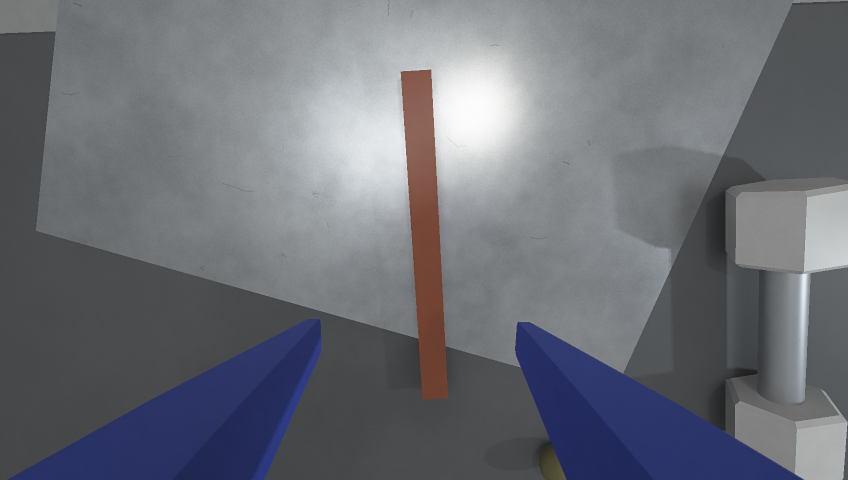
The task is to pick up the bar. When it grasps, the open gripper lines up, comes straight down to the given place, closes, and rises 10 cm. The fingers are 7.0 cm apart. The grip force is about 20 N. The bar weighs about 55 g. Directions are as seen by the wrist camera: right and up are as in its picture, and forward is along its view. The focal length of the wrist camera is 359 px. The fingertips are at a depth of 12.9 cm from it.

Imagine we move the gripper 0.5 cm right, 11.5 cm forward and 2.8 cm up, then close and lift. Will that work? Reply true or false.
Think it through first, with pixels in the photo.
Open fingertips: [376, 248] and [479, 250]
Their height above the table: 1.6 cm
Way in: clear.
Between the pads: nothing. They close 0.2 cm short of it.
Answer: false

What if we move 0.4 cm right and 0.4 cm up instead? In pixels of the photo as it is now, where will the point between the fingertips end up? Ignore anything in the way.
[430, 324]

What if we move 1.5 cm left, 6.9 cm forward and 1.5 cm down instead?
[393, 328]

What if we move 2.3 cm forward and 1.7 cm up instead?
[419, 280]
